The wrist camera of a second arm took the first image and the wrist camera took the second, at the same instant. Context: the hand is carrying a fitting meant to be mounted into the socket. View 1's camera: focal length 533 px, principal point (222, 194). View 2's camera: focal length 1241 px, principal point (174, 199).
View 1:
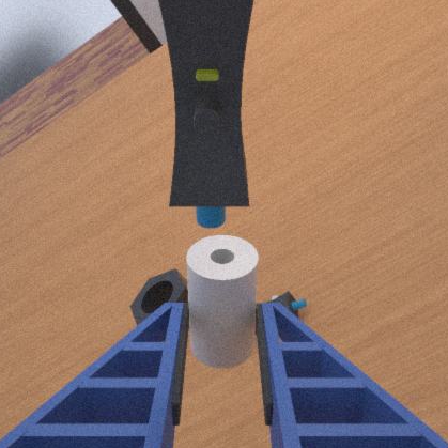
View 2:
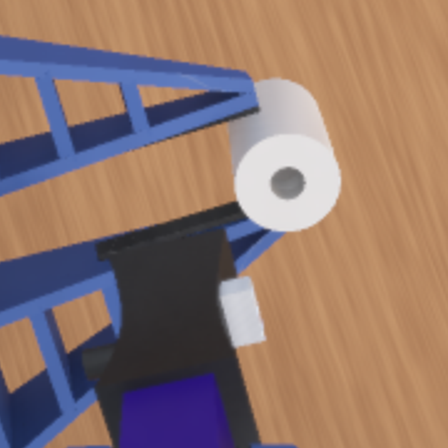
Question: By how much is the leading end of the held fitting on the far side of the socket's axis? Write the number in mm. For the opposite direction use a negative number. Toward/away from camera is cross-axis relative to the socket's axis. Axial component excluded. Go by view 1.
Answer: -15

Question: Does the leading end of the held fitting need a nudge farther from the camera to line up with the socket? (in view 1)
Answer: Yes

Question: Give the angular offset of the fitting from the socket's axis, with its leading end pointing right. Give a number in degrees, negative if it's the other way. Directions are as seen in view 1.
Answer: 0

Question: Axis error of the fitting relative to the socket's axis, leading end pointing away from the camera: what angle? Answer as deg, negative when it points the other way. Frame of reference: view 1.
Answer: 0

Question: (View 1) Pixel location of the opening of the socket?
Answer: (222, 256)

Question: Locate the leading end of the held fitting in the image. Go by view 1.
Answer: (210, 220)

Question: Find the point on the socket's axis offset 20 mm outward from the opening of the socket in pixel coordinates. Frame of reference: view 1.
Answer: (222, 166)

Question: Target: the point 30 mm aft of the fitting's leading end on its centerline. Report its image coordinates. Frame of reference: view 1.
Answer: (208, 21)

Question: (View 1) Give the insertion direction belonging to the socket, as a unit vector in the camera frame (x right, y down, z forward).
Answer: [0.00, 0.85, 0.52]

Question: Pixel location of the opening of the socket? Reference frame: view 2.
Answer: (287, 183)

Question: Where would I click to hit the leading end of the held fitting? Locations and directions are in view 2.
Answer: (178, 257)

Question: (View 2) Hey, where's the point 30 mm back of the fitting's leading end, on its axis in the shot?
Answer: (179, 390)

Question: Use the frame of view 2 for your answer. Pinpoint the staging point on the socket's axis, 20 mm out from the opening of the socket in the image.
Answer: (302, 247)

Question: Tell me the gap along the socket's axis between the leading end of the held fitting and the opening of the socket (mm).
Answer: 19 mm

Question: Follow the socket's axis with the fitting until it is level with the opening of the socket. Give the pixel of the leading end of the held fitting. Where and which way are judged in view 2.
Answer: (177, 197)

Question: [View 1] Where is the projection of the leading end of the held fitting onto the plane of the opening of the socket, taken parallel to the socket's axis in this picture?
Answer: (212, 309)

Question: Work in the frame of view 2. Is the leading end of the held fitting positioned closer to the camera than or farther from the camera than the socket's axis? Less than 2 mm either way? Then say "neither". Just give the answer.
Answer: neither

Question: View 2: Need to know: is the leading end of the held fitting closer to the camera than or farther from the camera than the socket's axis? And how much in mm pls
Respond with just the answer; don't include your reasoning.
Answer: 0 mm
